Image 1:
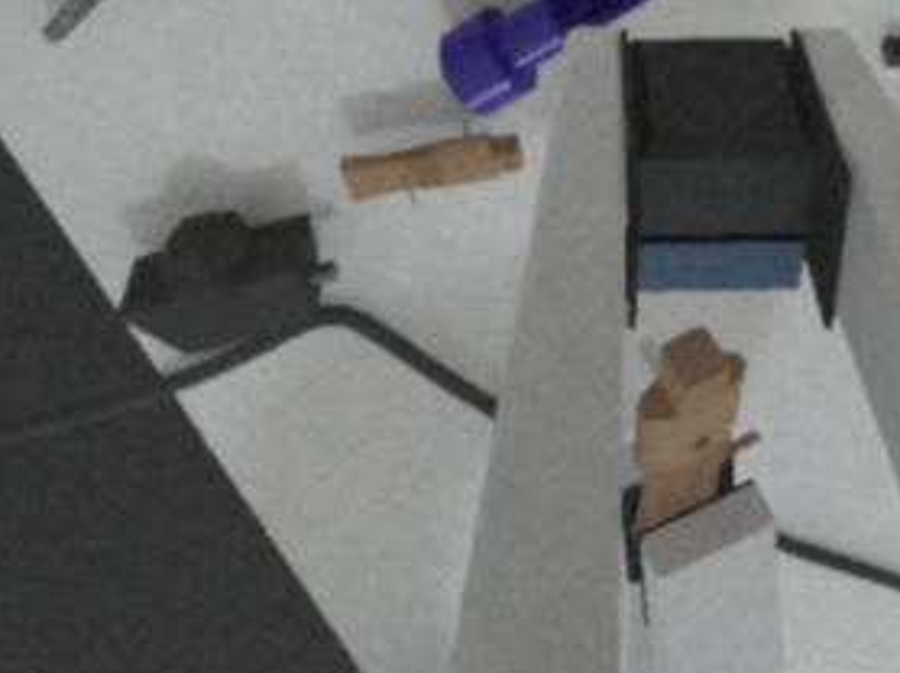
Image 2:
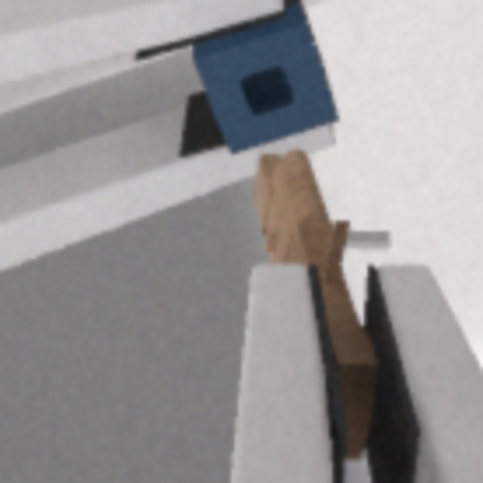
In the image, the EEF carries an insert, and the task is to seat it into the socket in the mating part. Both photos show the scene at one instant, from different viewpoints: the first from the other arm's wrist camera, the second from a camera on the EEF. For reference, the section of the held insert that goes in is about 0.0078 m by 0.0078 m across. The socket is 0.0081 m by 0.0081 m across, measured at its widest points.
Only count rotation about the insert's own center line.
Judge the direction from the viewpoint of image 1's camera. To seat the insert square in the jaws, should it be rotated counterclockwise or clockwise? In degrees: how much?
clockwise, 5.7°
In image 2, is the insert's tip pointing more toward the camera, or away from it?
away
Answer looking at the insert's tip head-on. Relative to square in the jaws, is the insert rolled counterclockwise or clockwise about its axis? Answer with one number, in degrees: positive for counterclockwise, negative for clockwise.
5.7
